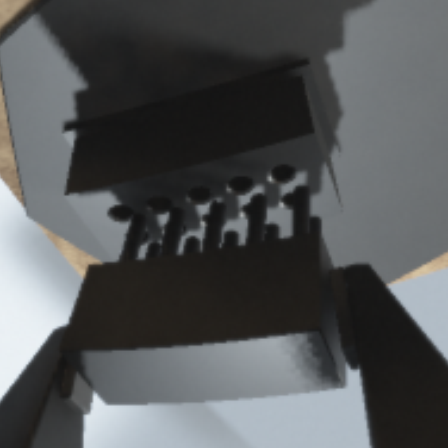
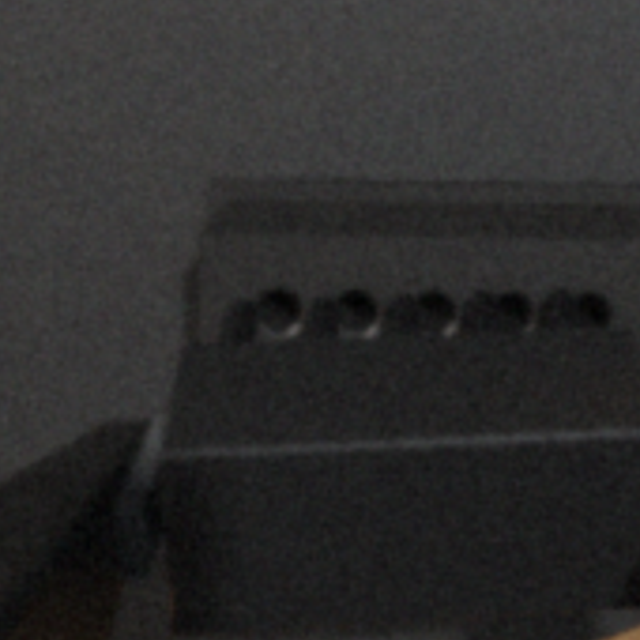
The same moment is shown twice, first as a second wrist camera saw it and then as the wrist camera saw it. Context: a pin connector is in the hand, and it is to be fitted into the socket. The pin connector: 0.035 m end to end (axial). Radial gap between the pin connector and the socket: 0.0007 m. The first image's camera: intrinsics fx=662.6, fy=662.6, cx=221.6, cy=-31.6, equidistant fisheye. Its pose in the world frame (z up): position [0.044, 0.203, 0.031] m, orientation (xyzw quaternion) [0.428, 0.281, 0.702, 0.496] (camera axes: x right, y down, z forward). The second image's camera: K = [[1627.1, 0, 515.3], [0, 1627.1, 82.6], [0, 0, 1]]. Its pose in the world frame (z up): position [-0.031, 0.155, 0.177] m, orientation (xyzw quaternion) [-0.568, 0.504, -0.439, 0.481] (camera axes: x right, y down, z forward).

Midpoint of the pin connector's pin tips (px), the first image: [225, 221]
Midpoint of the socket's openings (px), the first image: [206, 208]
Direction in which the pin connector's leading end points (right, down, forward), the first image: [0.11, -0.39, 0.91]

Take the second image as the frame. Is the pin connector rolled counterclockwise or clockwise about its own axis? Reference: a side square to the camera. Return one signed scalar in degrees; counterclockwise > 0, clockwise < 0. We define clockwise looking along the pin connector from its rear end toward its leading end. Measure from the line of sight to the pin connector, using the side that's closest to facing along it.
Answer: -4.1
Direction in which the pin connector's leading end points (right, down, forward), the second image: [-0.11, -0.30, 0.95]

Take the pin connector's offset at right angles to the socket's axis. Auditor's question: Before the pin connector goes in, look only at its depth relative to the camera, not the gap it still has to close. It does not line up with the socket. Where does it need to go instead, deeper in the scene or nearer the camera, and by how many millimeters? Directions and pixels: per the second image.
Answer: Deeper in the scene, 1.2 mm

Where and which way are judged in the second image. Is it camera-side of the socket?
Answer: Yes.
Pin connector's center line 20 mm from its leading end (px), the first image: [211, 303]
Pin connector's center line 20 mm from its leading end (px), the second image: [412, 443]
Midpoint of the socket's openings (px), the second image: [433, 351]
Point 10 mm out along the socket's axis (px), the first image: [208, 250]
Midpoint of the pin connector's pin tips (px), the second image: [403, 343]
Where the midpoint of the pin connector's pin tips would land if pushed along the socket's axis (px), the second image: [405, 335]
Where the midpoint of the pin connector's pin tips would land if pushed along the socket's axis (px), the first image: [224, 210]
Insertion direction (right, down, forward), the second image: [0.00, -0.15, 0.99]

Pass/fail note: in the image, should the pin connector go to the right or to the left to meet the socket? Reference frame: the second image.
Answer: To the right

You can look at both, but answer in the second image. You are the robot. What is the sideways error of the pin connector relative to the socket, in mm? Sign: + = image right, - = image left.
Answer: -3.2 mm

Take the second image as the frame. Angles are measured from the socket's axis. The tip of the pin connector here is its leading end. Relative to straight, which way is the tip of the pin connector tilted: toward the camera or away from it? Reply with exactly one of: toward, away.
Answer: toward
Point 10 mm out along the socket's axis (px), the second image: [428, 384]

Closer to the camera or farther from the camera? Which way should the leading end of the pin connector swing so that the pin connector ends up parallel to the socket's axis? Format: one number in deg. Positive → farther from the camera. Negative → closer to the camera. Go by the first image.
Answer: -6.4

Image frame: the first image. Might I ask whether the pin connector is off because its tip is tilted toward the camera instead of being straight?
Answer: No

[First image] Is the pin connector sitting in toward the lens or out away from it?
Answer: out

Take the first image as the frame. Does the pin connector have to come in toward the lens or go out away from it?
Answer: in
